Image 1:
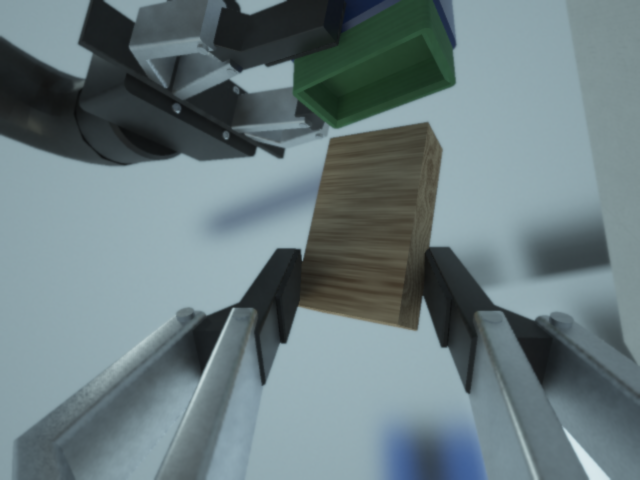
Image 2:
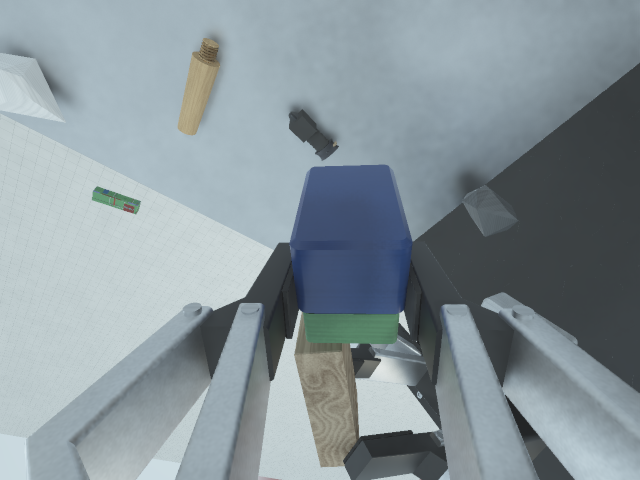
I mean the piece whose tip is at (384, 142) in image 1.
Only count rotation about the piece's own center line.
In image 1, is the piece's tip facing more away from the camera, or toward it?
away
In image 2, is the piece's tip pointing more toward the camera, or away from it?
toward
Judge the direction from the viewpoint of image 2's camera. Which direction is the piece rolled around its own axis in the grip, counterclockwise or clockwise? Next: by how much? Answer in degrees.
clockwise, 27 deg
